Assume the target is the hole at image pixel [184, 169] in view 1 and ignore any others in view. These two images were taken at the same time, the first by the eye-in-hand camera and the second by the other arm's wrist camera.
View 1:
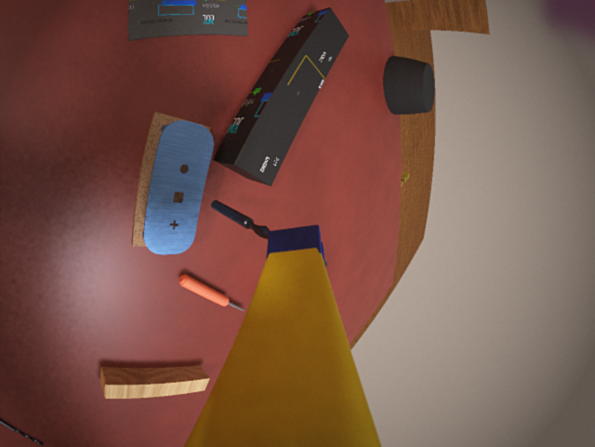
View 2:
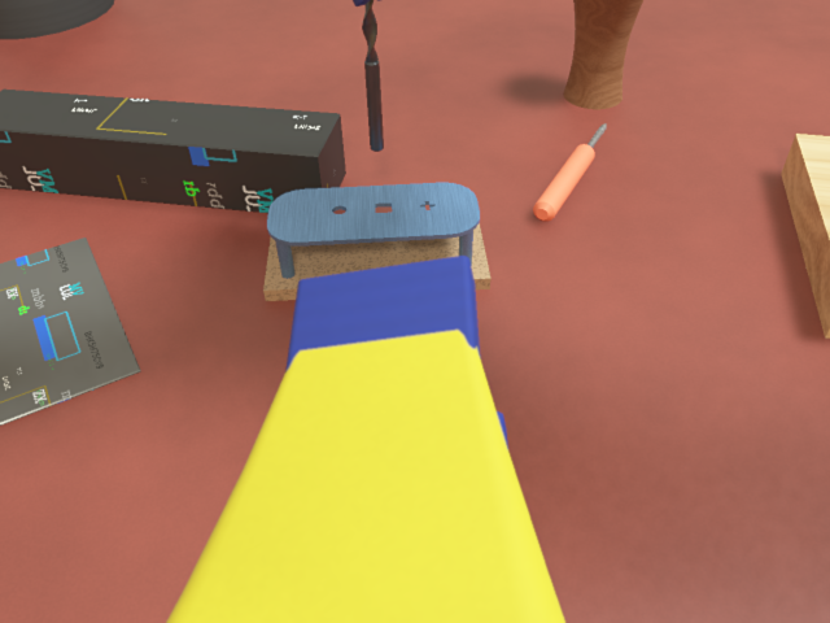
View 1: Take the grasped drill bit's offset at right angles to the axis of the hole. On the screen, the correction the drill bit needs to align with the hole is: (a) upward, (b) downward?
(a) upward
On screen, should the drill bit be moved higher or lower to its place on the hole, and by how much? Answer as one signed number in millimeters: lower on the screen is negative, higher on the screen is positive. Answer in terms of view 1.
+9.8 mm
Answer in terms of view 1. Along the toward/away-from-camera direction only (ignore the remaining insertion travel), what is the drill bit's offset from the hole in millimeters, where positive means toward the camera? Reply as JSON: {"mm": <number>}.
{"mm": -19.3}
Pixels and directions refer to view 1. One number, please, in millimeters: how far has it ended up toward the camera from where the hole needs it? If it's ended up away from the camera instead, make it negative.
-19.3 mm
